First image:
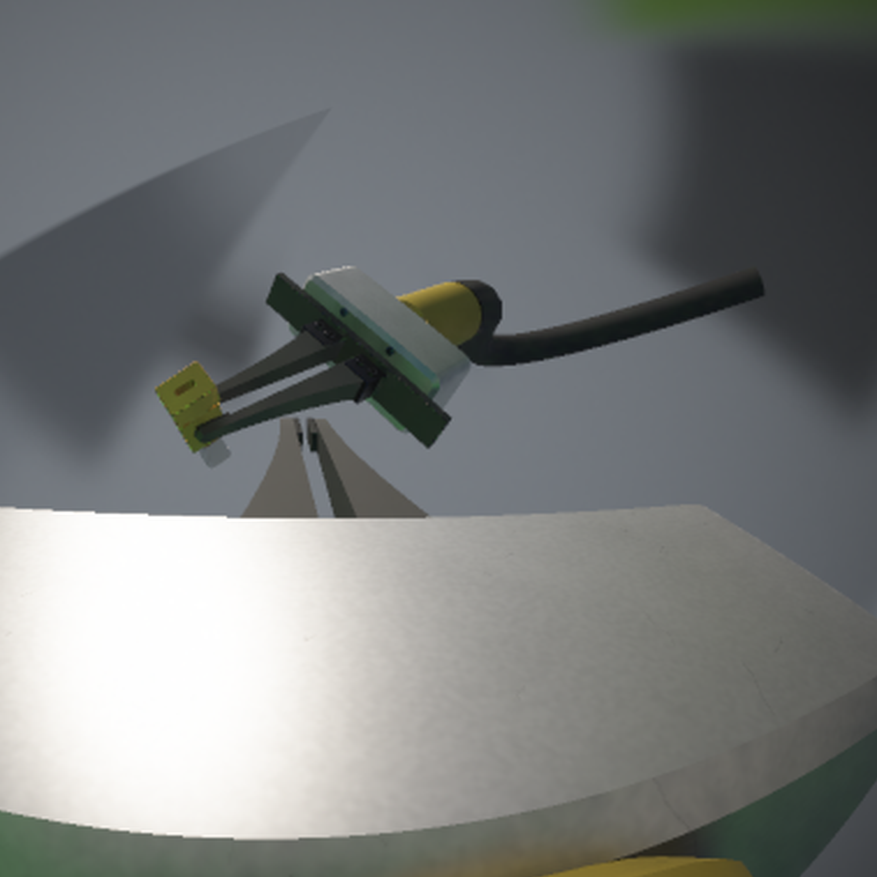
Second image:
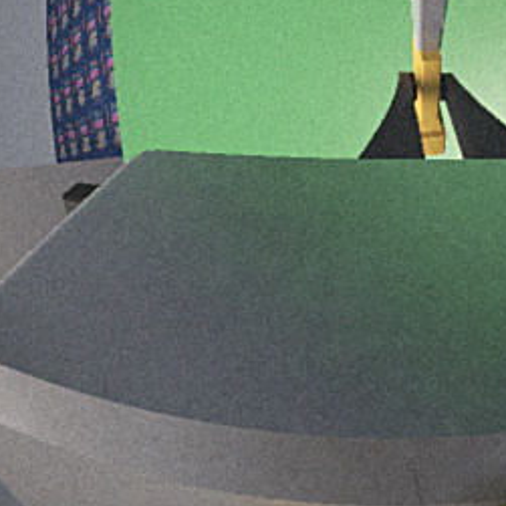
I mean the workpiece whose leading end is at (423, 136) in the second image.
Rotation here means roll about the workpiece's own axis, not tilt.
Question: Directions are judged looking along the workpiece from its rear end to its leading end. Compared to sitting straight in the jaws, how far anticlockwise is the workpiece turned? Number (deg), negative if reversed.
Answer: 6

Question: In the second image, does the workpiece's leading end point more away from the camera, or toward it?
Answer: away

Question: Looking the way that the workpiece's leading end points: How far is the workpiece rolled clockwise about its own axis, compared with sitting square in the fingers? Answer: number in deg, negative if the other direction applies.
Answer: -6
